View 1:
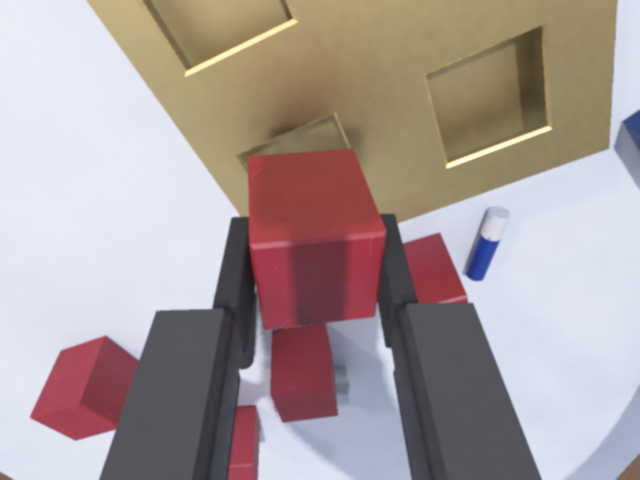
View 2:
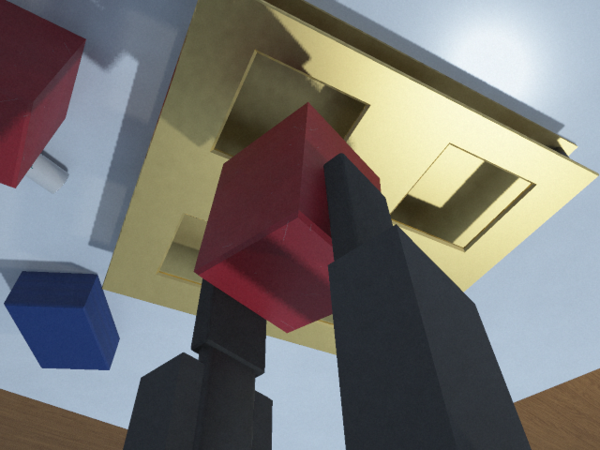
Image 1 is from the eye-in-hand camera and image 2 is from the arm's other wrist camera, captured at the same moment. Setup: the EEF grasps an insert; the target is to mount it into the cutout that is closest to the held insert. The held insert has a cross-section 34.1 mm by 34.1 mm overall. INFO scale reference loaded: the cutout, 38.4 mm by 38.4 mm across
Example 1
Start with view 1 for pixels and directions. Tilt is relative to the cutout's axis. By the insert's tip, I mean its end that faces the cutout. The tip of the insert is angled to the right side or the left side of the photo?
It is angled to the left side.

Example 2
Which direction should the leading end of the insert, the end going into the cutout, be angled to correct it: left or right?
right

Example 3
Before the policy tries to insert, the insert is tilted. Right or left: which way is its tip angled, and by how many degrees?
Left, 4 degrees

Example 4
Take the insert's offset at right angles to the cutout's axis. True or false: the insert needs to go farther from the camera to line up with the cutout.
True

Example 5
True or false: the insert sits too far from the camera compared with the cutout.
False

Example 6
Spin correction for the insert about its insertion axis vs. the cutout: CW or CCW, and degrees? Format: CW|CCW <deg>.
CCW 23

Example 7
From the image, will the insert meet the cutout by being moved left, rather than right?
No

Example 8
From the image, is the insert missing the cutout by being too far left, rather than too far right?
Yes

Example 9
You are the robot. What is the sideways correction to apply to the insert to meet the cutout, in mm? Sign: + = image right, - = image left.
+1.9 mm
